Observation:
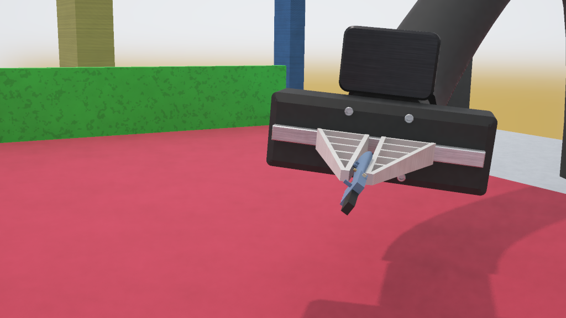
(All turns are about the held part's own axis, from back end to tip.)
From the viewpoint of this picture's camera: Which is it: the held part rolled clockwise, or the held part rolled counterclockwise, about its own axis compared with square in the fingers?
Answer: Clockwise

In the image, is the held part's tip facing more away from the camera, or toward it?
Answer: Toward

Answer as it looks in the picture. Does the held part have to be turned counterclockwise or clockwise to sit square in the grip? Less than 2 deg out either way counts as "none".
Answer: Counterclockwise

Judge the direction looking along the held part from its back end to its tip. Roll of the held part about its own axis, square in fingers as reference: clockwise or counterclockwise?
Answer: Counterclockwise
